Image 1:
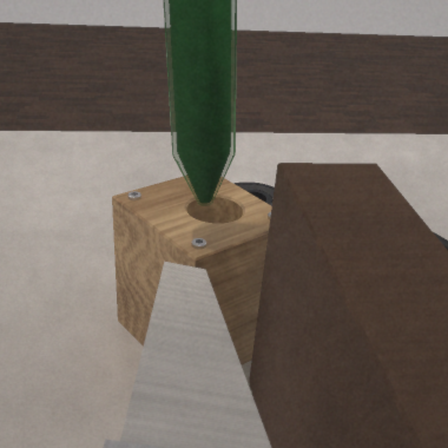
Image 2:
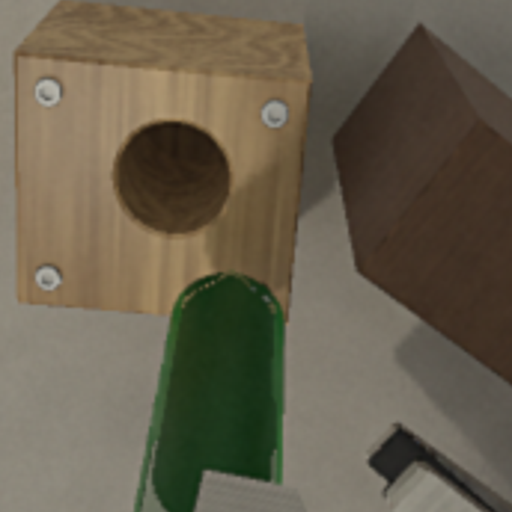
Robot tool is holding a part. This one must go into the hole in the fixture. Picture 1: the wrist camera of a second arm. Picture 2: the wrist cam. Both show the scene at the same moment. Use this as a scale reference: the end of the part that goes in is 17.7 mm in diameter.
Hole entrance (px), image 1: (215, 208)
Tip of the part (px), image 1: (205, 202)
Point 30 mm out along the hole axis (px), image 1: (221, 119)
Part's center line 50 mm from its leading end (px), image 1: (200, 23)
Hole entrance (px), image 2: (173, 180)
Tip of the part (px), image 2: (232, 283)
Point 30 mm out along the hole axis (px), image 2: (161, 235)
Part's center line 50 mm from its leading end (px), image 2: (216, 438)
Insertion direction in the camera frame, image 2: [-0.03, -0.51, 0.86]
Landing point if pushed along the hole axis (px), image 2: (233, 262)
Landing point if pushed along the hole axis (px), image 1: (203, 233)
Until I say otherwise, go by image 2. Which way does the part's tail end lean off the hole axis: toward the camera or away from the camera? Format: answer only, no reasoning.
Away
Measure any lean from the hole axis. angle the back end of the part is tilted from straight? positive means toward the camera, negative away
-4°
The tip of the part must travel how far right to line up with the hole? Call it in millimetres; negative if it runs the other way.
-11.7
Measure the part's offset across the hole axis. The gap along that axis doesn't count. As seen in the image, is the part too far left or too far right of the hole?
Too far right
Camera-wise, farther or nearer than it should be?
Farther
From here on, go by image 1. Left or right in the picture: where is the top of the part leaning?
Left
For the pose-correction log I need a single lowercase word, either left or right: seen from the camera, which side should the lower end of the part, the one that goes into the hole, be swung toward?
left
